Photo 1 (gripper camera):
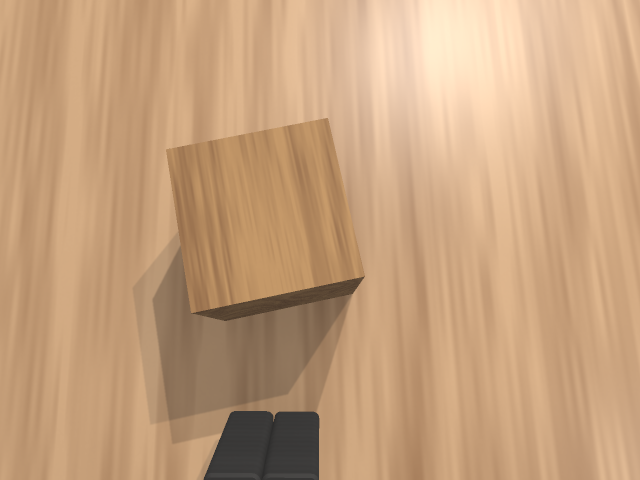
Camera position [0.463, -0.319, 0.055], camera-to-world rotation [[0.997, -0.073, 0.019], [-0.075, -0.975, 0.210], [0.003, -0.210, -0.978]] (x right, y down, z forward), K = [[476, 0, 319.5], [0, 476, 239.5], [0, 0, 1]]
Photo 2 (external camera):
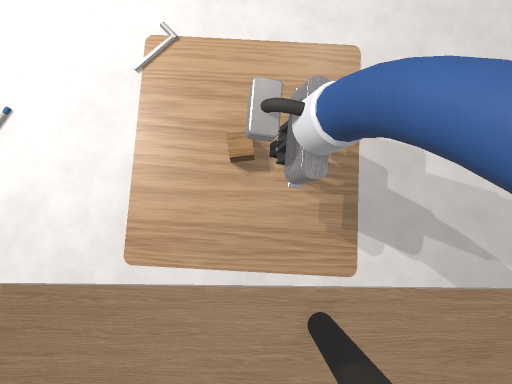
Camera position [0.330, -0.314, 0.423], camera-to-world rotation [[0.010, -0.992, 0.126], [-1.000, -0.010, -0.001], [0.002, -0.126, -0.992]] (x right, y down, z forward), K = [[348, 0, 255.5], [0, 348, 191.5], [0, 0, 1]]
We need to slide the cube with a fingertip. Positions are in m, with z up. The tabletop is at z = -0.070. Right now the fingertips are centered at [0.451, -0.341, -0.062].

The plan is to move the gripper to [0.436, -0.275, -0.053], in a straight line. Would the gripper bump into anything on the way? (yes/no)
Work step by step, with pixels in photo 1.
Path of the gripper's tip: [274, 445] to [192, 167]
Height above the table: 0.008 m to 0.017 m
After 0.022 m, a finger hits the cube at [213, 317].
Answer: yes
